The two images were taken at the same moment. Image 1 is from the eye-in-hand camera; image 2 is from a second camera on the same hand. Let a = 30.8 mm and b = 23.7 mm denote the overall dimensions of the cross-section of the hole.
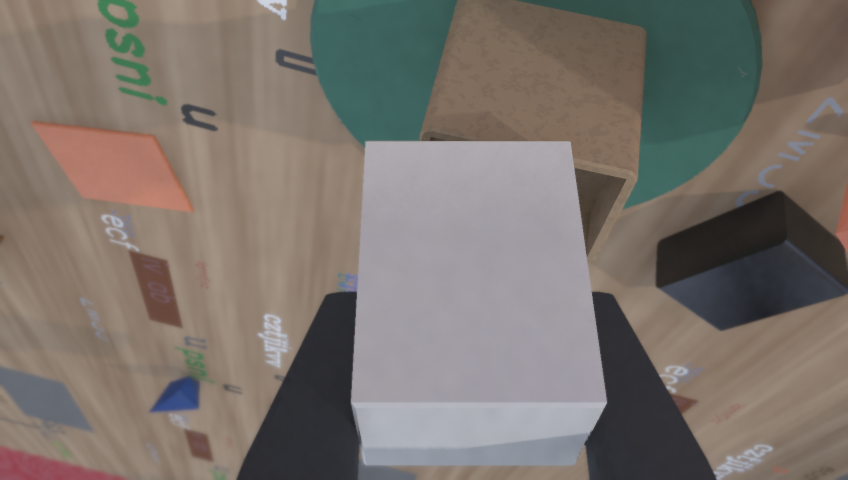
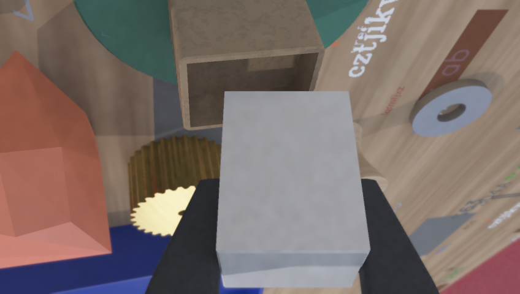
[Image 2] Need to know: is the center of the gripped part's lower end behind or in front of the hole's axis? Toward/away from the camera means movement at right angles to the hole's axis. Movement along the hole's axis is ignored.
Behind
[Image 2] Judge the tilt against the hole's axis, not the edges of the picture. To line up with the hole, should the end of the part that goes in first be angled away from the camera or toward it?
toward
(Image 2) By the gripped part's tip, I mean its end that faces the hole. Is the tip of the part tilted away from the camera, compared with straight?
Yes
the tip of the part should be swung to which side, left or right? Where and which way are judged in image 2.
left
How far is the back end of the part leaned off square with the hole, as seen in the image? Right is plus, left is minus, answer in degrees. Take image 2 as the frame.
-11°
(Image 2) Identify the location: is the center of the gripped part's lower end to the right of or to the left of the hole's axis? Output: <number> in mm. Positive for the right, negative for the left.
+6
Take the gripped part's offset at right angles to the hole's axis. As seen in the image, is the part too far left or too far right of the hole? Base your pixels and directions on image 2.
Too far right
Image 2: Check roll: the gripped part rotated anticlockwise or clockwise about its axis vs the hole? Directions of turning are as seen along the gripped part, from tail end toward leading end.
Anticlockwise
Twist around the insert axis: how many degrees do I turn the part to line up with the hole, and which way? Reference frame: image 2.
5°, clockwise
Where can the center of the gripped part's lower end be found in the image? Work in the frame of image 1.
(464, 186)
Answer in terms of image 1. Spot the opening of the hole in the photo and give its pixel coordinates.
(513, 202)
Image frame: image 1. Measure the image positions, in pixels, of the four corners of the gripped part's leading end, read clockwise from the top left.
(369, 141), (566, 141), (546, 225), (376, 225)
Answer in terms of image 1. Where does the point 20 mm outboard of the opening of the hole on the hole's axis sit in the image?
(495, 305)
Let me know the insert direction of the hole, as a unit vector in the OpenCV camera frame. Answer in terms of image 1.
[0.20, -0.81, 0.55]
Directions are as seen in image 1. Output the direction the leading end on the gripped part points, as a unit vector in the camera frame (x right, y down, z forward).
[0.00, -0.83, 0.56]
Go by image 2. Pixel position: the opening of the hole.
(250, 92)
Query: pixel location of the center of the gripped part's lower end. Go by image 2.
(284, 118)
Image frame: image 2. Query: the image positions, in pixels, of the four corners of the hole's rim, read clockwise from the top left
(186, 63), (318, 52), (302, 115), (190, 127)
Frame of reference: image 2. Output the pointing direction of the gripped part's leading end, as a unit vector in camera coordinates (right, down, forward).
[0.00, -0.83, 0.56]
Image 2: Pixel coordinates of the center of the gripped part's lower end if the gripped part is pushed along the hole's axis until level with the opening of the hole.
(280, 105)
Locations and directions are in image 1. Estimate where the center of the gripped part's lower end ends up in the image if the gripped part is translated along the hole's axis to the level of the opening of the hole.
(469, 166)
